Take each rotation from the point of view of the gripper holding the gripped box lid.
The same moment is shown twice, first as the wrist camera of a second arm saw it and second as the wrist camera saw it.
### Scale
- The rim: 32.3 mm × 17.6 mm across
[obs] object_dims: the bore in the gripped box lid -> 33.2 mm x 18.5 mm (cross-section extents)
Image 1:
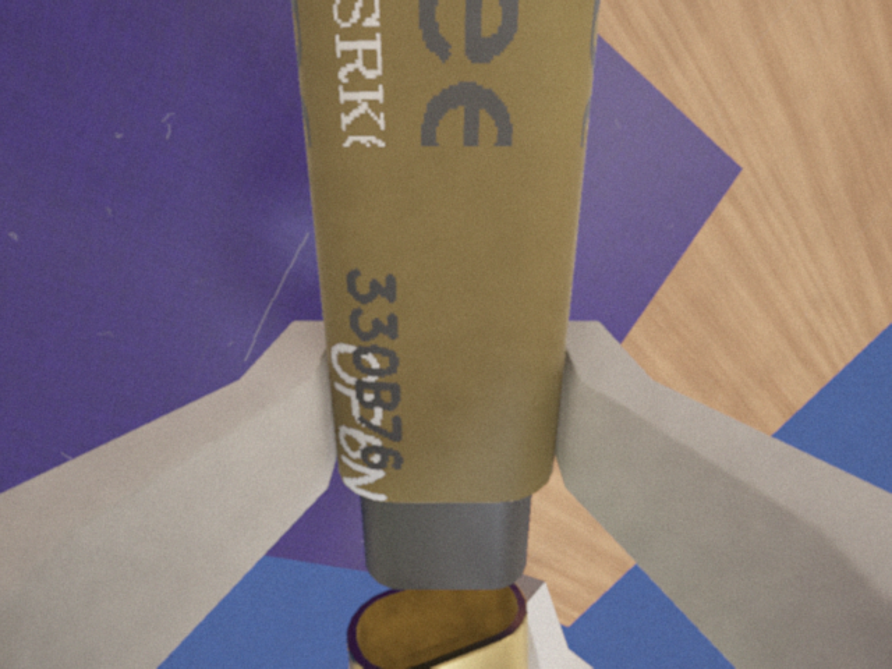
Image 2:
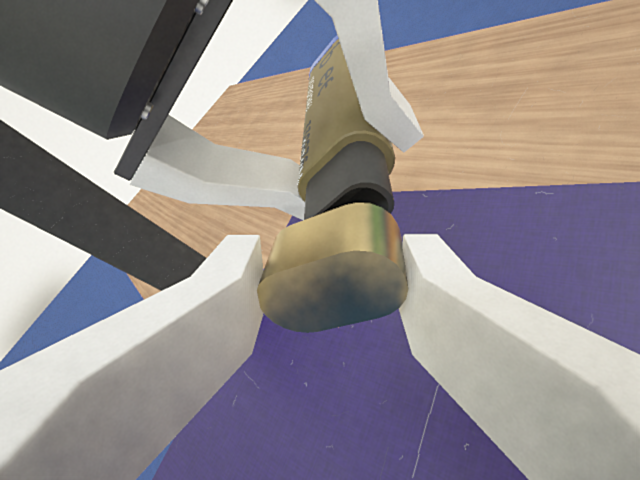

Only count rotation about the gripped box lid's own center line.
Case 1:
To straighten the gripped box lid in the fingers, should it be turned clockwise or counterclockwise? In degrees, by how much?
Clockwise, 25°
